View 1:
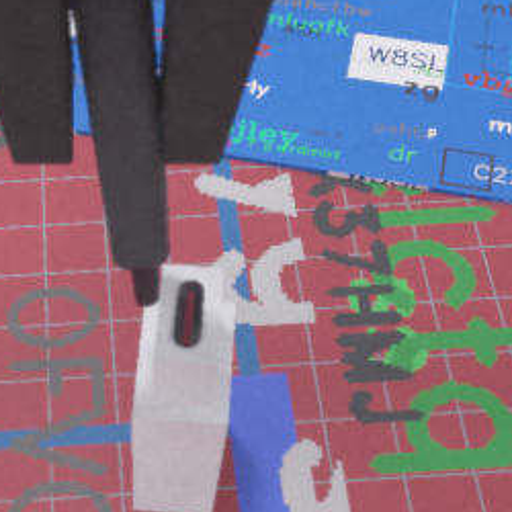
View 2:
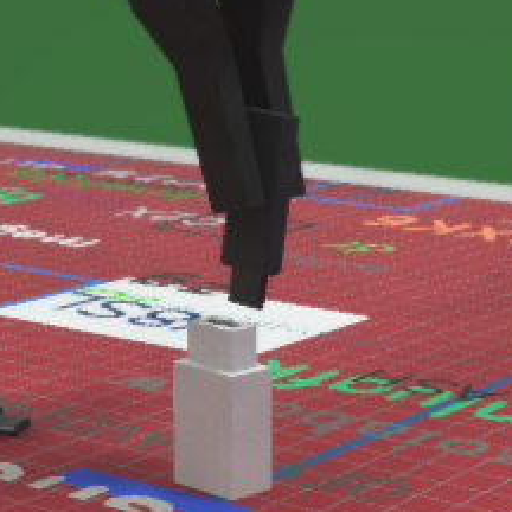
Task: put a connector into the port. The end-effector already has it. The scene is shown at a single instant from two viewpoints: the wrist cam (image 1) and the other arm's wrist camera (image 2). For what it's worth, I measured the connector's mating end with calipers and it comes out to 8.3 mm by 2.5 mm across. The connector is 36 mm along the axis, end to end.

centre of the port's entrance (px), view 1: (189, 313)
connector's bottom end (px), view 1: (147, 278)
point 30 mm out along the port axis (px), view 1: (211, 49)
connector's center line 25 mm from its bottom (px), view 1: (119, 40)
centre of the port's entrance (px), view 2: (222, 323)
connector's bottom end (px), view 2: (245, 305)
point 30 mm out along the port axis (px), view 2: (221, 163)
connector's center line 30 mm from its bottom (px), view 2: (265, 147)
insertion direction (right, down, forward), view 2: [-0.02, 0.96, 0.28]
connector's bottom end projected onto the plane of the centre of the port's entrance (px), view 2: (245, 320)
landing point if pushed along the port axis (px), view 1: (146, 297)
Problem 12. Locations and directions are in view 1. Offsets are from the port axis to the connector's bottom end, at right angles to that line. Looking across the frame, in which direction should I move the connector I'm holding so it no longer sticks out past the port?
To the right.
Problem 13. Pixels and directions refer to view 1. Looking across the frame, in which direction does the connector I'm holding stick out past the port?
To the left.
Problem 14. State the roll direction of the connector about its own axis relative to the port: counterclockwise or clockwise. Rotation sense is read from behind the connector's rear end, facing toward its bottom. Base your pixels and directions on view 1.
counterclockwise
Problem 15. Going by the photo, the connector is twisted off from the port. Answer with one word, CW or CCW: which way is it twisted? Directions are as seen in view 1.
CCW
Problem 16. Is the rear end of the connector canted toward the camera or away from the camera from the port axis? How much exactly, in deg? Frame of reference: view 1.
away, 4.1°
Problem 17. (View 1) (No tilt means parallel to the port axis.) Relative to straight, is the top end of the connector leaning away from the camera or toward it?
It leans 4.1 degrees away from the camera.
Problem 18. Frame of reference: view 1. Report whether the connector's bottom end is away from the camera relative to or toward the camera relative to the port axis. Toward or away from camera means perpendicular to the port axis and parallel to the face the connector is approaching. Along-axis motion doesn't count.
away
